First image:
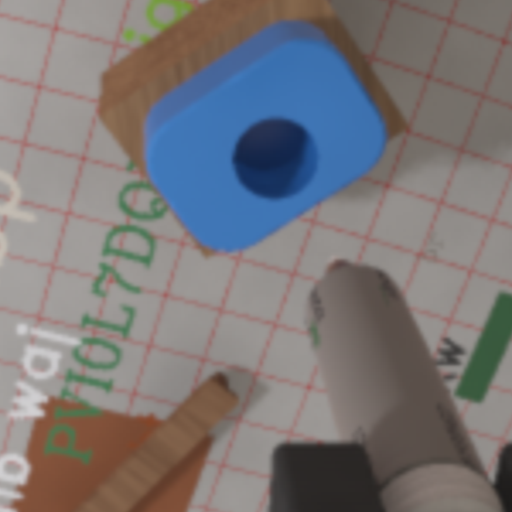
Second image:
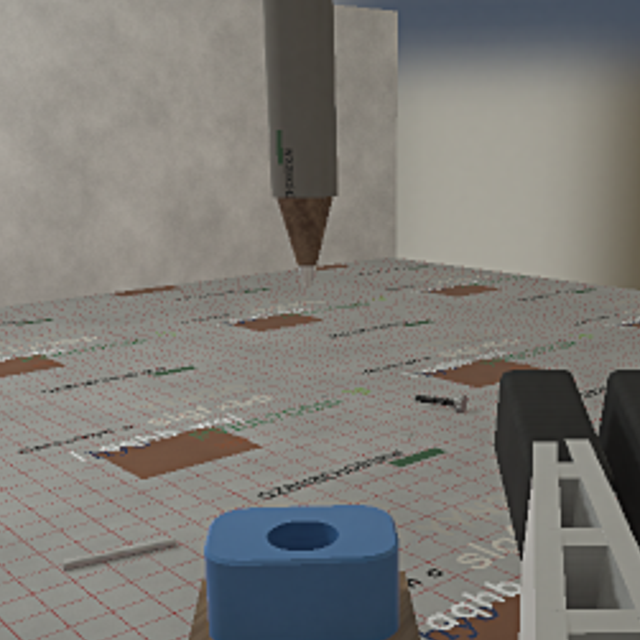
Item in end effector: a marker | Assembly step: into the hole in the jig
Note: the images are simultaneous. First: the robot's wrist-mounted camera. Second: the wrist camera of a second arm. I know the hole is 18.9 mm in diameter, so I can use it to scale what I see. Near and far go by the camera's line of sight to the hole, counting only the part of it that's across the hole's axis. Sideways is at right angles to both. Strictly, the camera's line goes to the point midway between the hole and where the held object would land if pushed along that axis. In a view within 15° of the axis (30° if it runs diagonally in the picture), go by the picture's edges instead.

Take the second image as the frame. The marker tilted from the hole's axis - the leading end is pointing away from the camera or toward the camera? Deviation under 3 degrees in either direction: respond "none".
none
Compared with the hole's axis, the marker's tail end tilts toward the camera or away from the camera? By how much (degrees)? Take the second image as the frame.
0 degrees
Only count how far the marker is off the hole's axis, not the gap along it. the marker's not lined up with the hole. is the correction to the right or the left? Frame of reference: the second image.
to the left
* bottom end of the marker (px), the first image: [334, 260]
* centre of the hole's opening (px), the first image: [275, 159]
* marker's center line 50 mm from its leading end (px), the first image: [388, 398]
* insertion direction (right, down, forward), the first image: [0.00, -0.54, 0.84]
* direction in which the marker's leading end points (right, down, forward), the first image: [0.01, -0.54, 0.84]
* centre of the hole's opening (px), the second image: [302, 535]
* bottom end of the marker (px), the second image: [308, 287]
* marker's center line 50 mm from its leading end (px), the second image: [300, 65]
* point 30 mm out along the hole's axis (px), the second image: [299, 426]
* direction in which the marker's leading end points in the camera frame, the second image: [0.02, 0.96, 0.29]
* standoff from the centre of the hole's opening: 64.9 mm
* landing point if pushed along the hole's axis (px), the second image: [314, 535]
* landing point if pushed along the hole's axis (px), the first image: [287, 152]
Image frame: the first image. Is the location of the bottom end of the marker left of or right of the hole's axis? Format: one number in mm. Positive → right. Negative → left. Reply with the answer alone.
2.9
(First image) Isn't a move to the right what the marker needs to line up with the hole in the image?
No
